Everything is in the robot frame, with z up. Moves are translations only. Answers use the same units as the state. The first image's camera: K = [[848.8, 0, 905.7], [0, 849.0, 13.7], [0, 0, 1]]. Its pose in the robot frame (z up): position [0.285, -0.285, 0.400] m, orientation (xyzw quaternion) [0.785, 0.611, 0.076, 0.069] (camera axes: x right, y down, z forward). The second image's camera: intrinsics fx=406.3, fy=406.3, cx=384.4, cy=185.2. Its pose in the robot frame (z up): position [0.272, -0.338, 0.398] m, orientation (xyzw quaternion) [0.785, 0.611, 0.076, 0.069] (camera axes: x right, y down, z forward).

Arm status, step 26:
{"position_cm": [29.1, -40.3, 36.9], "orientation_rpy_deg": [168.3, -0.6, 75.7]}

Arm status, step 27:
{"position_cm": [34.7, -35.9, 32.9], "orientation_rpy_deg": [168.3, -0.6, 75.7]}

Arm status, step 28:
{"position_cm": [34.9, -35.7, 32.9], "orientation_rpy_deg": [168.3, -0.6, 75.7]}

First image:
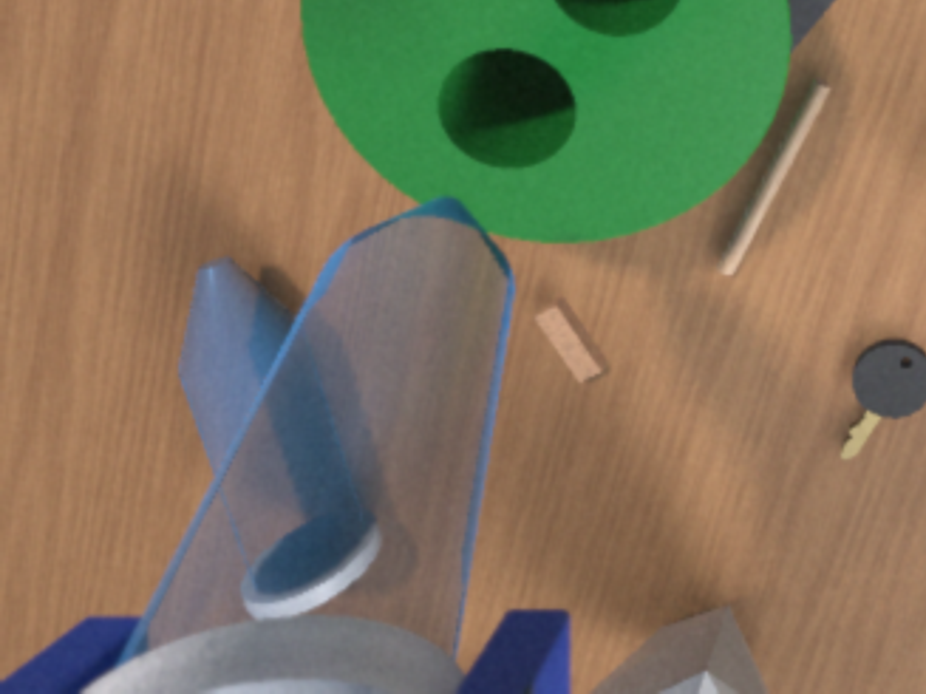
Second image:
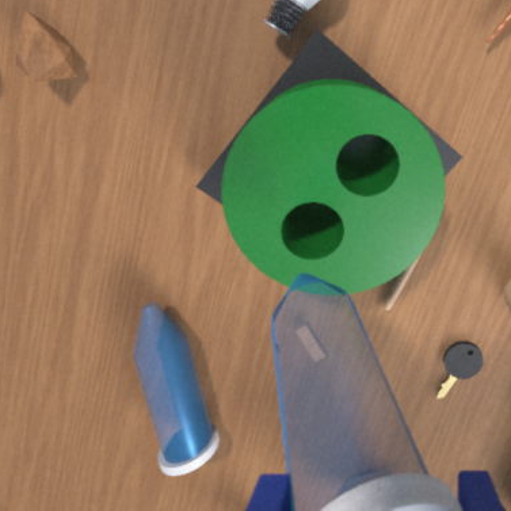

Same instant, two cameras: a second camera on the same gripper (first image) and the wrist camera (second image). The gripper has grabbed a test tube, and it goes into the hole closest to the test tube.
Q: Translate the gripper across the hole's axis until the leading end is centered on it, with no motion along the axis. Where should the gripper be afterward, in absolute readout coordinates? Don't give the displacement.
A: [34.3, -35.2, 32.9]
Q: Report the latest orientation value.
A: [168.3, -0.6, 75.7]
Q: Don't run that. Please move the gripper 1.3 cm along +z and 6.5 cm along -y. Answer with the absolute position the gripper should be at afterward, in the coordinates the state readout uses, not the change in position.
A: [34.9, -42.2, 34.2]
